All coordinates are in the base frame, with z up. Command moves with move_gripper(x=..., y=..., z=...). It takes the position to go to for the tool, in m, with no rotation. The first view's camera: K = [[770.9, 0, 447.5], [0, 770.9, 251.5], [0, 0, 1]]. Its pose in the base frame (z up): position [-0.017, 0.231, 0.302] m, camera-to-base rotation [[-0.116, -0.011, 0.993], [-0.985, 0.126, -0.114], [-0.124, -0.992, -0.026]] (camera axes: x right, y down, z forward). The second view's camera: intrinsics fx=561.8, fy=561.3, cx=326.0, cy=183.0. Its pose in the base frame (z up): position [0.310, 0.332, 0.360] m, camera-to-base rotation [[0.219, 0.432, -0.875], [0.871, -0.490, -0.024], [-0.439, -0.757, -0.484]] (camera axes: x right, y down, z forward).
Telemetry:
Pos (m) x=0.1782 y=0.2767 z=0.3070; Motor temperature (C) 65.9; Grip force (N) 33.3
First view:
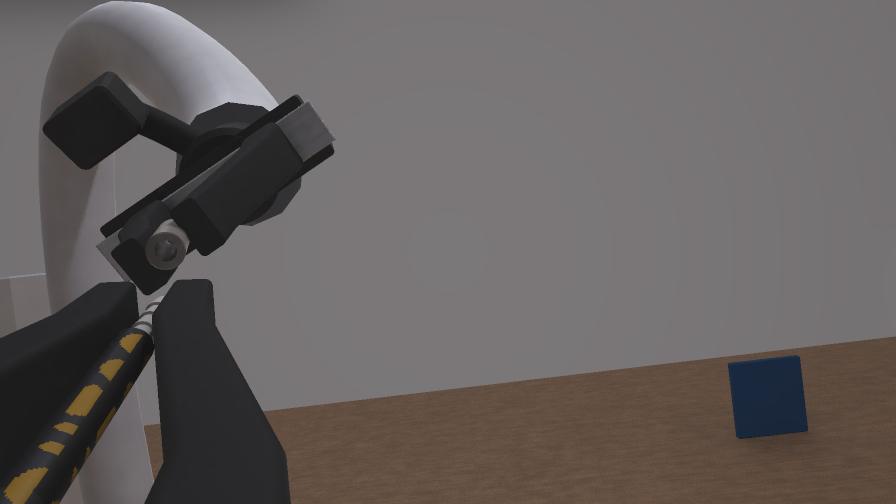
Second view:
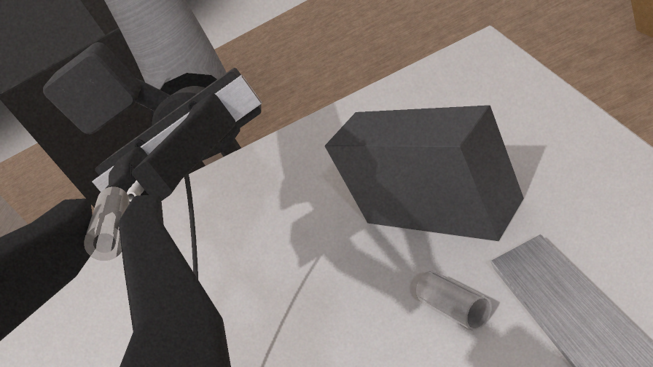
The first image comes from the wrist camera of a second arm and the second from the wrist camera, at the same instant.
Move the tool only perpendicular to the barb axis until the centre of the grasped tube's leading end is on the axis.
move_gripper(x=0.1793, y=0.2725, z=0.3024)
